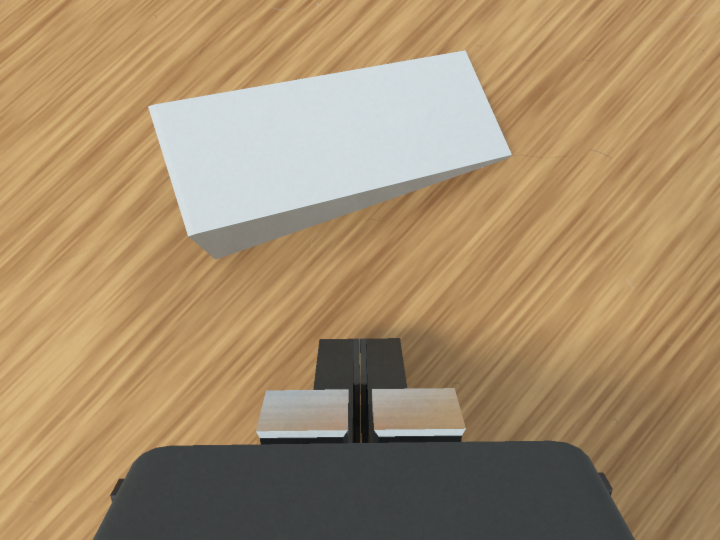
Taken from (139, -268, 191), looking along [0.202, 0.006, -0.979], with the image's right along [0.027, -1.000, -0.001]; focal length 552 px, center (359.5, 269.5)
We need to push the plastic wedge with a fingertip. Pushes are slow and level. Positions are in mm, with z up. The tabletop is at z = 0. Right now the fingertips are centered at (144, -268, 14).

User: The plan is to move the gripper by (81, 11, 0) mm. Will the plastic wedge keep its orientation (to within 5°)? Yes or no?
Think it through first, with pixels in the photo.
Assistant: The push goes from (360, 369) to (335, 129).
In the photo, it goes mostly up.
The center of mass is at (301, 154). Projected to the push's height, it's at (300, 150).
The push's line passes right of the center of mass.
Pushing up, right of the center of mass, turns it counterclockwise.
Answer: No
